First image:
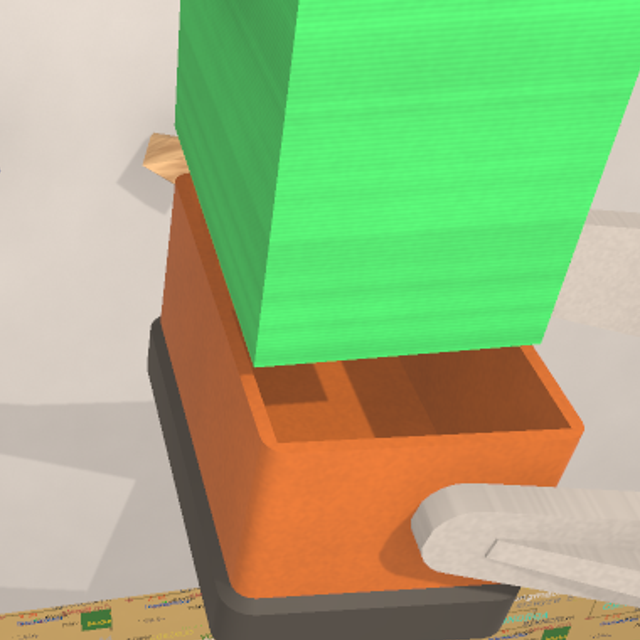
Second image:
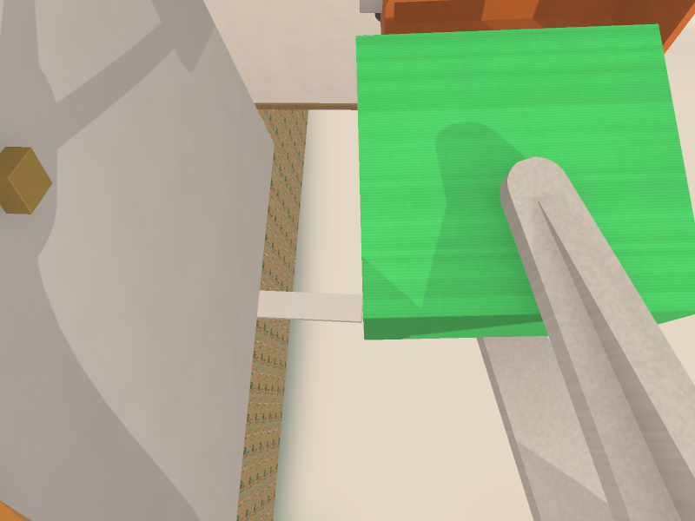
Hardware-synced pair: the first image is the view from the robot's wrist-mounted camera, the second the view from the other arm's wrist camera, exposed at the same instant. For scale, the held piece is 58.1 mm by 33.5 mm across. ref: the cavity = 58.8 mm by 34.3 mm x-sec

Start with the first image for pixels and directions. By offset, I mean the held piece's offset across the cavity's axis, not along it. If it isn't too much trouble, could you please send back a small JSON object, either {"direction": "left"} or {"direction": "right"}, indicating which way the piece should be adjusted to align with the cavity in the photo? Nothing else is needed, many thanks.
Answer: {"direction": "right"}
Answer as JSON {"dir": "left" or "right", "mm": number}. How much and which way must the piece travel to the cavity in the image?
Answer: {"dir": "right", "mm": 5}
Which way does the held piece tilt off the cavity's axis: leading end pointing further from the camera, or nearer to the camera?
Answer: Further
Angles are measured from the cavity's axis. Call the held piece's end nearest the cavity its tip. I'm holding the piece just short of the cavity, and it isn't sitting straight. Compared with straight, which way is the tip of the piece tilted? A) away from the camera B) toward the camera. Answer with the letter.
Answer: A
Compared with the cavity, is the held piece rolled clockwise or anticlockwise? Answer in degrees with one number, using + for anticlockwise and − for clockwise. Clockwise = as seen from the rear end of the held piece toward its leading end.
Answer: -1
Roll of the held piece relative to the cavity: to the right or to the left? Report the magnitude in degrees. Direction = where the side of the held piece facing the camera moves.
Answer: Left, 1°
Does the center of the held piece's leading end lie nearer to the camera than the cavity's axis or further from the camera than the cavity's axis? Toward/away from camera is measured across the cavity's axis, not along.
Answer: Further
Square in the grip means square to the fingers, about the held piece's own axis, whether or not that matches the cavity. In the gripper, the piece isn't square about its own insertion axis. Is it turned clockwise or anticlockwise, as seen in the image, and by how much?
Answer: anticlockwise, 4°
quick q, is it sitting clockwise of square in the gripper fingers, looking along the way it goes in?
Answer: no
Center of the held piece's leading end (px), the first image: (332,221)
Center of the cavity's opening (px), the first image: (352,286)
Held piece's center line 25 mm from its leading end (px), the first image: (364,33)
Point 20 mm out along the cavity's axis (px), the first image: (388,144)
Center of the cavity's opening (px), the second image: (524,54)
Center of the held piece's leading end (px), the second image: (487,78)
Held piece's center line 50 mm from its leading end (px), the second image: (508,300)
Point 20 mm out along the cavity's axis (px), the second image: (534,134)
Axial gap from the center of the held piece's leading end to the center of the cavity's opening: 5 mm
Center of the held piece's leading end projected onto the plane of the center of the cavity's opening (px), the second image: (485,59)
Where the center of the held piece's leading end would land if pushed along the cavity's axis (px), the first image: (325,252)
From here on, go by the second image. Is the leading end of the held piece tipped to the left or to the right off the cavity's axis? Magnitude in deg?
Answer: 0°
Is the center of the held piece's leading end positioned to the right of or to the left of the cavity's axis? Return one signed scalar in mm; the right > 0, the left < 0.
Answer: -8
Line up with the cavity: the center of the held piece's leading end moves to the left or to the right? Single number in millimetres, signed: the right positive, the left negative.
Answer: 8
